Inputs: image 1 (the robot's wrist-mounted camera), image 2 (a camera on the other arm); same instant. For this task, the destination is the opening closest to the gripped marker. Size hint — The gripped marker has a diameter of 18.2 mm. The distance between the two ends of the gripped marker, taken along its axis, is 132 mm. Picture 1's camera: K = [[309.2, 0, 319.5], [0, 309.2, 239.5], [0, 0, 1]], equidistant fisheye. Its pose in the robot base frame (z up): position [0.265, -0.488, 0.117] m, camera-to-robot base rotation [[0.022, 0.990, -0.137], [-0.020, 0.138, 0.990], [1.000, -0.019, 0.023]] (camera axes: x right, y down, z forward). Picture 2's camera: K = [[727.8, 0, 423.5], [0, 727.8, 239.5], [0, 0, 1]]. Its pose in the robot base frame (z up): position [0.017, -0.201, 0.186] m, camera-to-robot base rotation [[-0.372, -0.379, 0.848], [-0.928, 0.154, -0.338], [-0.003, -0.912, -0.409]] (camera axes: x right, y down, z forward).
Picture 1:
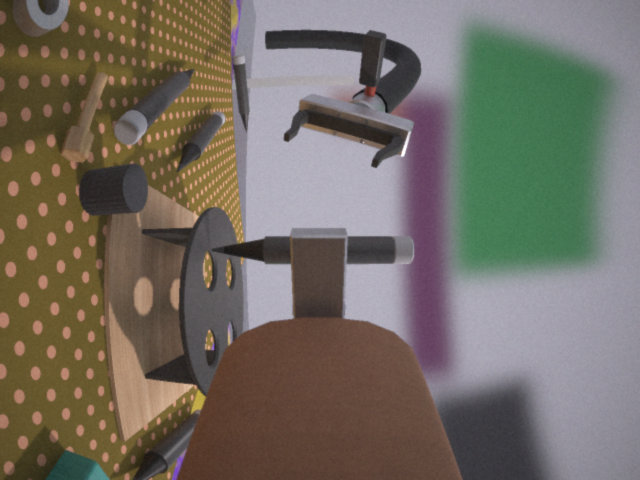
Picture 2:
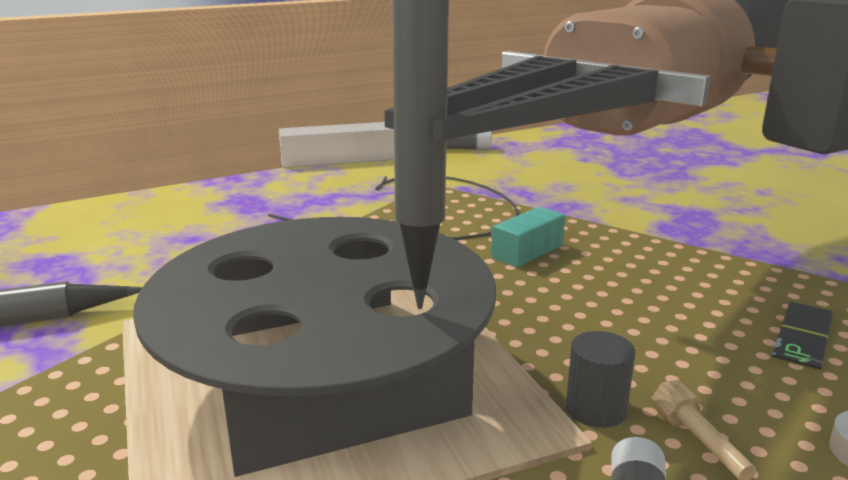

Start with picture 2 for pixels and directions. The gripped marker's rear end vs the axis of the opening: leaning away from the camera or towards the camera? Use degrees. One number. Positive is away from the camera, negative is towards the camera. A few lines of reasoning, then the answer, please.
If it were straight, the gripped marker would be seen about 60° from end-on
It's seen about 62° from end-on
Its rear end leans 62 - 60 = 2° away from the camera, so its leading end points towards the camera
Answer: +2
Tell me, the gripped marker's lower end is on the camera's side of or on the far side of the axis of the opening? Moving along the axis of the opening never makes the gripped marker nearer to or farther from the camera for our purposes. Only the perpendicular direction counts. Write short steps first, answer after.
Picture 2: leading end at (419, 308), opening at (401, 297)
Picture 1: leading end at (212, 249), opening at (210, 270)
Let g be the gap along the axis, d the offset away from picture 2's camera, and s the offset to the right in picture 2
s ≈ 7.1 mm
In picture 2 it looks -4.2 mm out along the axis: 0.88 g + 0.48 d - 0.01 s = -4.2
In picture 1 it looks -13.5 mm across the axis (down is positive): 0.92 d - 0.39 s = -13.5
Solving: g = 1.7 mm, d = -11.7 mm
Answer: Camera's side
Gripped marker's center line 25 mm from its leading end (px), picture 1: (247, 250)
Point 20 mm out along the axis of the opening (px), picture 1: (239, 270)
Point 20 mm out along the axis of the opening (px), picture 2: (400, 251)
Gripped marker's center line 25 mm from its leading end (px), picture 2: (420, 247)
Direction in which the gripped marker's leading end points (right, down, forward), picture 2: [0.00, 0.92, 0.39]
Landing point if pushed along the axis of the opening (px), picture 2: (419, 312)
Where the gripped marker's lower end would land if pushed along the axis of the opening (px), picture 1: (209, 249)
